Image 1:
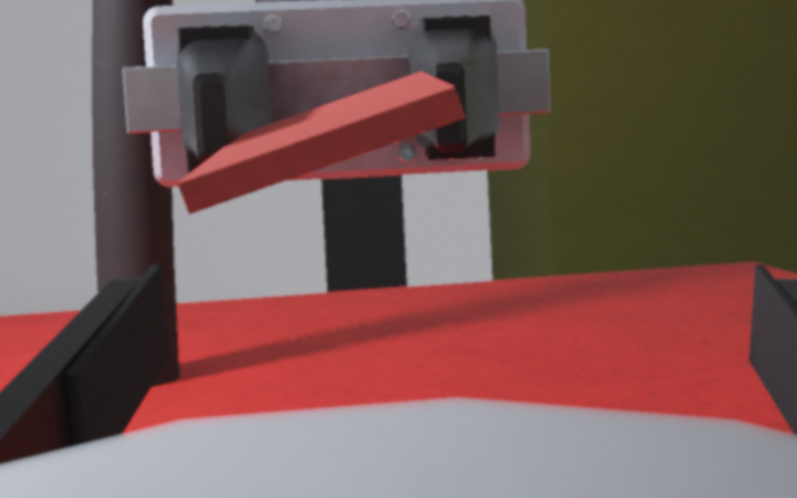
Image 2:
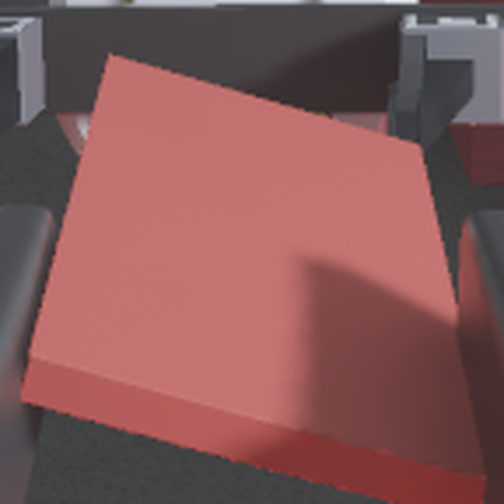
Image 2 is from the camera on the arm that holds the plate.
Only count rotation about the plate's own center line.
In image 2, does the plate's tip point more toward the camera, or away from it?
away
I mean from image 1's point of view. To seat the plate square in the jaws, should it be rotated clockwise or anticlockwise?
clockwise
